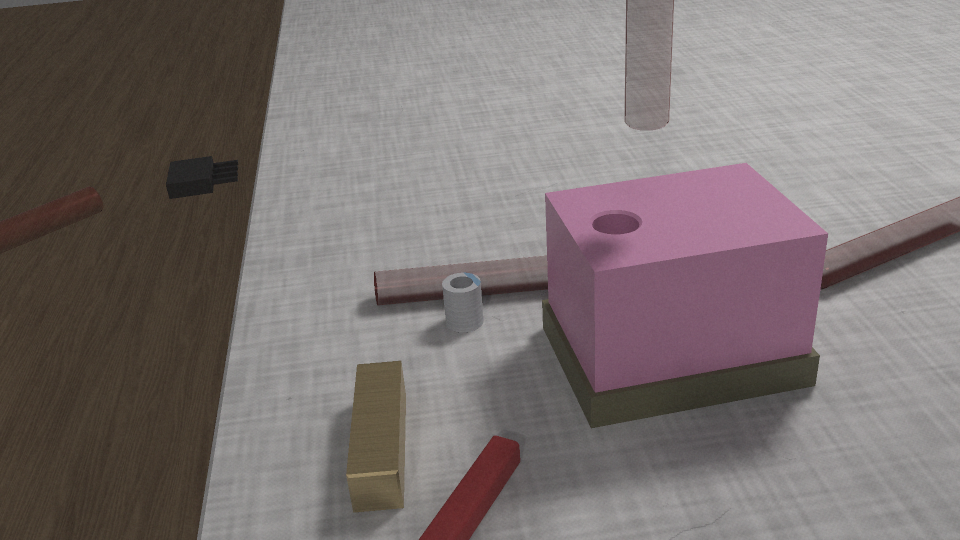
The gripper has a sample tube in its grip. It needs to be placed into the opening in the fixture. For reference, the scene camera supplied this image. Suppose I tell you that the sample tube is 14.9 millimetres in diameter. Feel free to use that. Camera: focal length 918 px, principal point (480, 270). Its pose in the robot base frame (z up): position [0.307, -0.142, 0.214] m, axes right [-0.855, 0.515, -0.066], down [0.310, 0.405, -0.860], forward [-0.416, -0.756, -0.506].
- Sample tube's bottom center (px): (646, 123)
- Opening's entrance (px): (615, 221)
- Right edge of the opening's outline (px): (639, 222)
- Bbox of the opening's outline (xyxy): [592, 211, 639, 232]
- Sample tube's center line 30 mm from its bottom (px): (649, 34)
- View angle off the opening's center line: 62 deg
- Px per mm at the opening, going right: 2.9
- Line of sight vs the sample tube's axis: 68 deg
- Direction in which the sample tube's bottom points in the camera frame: [0.07, 0.86, 0.51]
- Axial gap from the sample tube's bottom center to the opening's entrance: 34 mm
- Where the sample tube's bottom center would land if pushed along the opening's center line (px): (644, 214)
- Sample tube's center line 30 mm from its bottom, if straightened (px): (649, 34)

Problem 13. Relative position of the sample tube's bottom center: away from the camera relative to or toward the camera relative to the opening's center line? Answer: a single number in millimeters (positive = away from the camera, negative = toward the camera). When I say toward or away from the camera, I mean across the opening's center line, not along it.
6

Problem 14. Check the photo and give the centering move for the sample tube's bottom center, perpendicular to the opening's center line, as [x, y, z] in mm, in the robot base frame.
[11.4, -1.7, 0.0]

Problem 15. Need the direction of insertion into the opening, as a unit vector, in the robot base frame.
[0.00, 0.00, -1.00]

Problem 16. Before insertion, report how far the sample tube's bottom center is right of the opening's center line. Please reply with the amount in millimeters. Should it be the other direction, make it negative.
10

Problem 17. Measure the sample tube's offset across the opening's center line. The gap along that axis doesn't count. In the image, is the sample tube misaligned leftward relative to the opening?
No

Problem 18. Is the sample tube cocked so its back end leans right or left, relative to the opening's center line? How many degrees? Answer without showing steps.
0 deg

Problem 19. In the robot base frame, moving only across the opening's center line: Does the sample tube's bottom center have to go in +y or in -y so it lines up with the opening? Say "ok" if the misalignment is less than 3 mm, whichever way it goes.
ok
